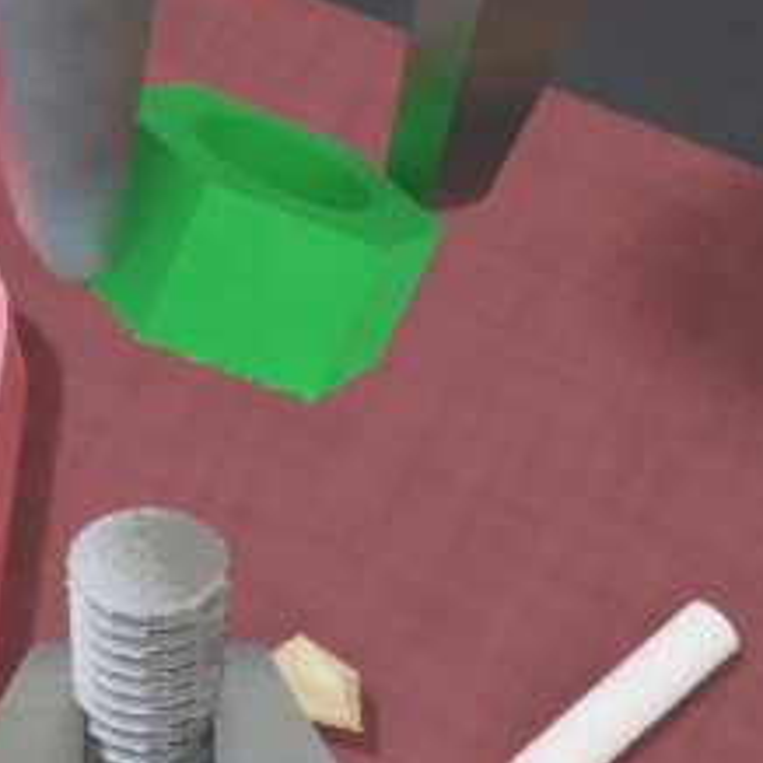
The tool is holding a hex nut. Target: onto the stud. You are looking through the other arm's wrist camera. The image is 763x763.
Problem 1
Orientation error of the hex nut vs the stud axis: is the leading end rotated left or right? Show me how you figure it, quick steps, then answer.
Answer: Leading end at (215, 309)
10 mm back along its center line: (280, 164)
If it were straight, that would be at (219, 165)
The difference has a component of 61.8 px right
At about 16.7 px/mm, that's 61.8 / 16.7 = 3.7 mm
Its tail end leans asin(3.7 / 10) = 22° that way, so its leading end points left
Final answer: left
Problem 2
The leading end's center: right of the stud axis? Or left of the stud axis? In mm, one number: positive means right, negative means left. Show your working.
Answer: Leading end at (215, 309), stud at (148, 555)
Gap along the axis ≈ 21.8 mm
Pushed straight on, it lands at (208, 570)
Its miss has a component of 59.8 px right
Scale that way ≈ 13.98 px/mm
Offset = 59.8 / 13.98 = 4.3 mm
Final answer: 4.3
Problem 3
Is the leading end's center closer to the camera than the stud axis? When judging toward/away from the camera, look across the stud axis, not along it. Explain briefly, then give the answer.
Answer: Leading end at (215, 309), stud at (148, 555)
Gap along the axis ≈ 21.8 mm
Pushed straight on, it lands at (208, 570)
Its miss has a component of 14.2 px closer to the camera
Scale that way ≈ 9.11 px/mm
Offset = 14.2 / 9.11 = 1.6 mm
Final answer: yes
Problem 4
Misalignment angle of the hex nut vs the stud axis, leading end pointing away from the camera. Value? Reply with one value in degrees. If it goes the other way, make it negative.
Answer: -11
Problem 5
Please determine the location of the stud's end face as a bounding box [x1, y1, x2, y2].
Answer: [68, 505, 228, 608]
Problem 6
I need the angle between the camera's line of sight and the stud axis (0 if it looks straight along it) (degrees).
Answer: 50
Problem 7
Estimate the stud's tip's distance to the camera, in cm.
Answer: 13.3 cm
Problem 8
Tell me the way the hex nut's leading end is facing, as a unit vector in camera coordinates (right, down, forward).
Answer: [-0.37, 0.78, 0.50]
